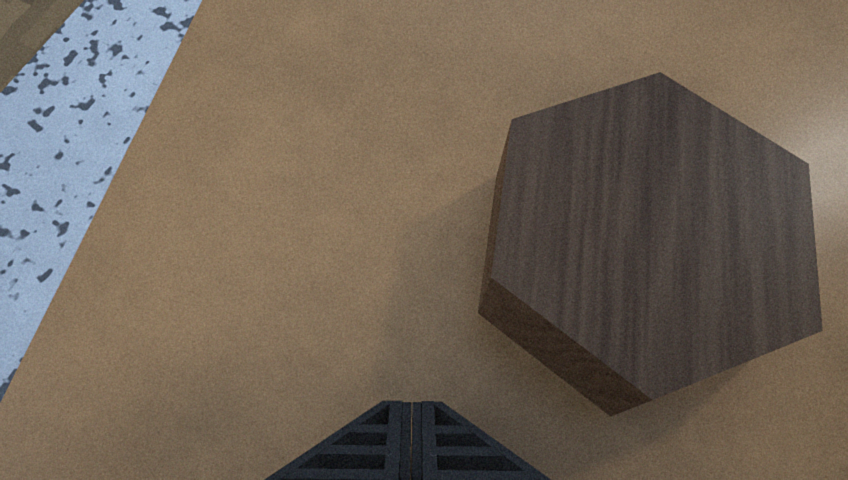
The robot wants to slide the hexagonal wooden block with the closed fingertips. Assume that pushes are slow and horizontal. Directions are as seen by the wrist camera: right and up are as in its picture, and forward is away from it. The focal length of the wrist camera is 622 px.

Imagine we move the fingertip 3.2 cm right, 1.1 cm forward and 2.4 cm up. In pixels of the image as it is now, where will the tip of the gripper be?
(553, 312)

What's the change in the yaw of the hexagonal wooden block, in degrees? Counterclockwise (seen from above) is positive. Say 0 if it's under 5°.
0
